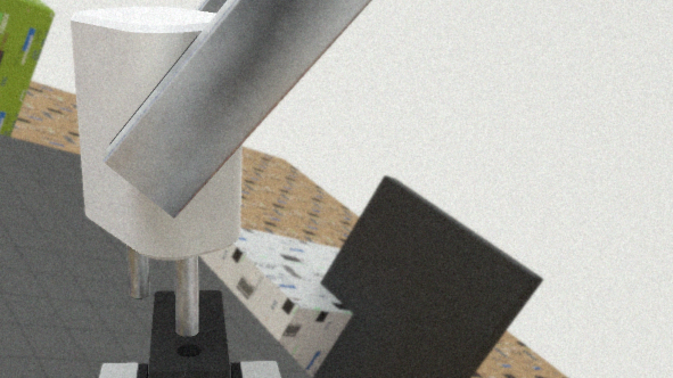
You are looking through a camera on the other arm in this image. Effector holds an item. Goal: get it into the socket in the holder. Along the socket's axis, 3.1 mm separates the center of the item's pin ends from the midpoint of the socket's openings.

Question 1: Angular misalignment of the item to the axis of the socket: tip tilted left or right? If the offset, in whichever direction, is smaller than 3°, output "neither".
neither
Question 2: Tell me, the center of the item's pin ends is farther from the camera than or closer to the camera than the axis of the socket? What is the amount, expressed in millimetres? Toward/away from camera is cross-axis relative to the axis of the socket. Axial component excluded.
0 mm
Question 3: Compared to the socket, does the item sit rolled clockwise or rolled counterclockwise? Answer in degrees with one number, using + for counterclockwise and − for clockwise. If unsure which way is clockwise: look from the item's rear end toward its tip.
32
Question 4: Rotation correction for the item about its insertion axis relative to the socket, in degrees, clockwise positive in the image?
+32
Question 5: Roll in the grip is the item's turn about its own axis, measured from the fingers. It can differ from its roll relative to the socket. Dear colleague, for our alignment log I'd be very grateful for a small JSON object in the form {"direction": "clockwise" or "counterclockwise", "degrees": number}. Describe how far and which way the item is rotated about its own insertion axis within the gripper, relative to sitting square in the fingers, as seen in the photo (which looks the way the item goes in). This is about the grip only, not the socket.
{"direction": "counterclockwise", "degrees": 32}
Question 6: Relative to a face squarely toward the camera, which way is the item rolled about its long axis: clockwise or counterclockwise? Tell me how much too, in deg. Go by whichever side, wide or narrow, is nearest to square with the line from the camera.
29° counterclockwise
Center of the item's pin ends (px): (162, 313)
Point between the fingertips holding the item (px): (147, 145)
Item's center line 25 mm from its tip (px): (158, 193)
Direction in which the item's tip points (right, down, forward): [0.02, 0.90, 0.44]
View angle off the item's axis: 62°
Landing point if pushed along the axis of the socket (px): (162, 327)
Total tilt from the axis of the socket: 1°
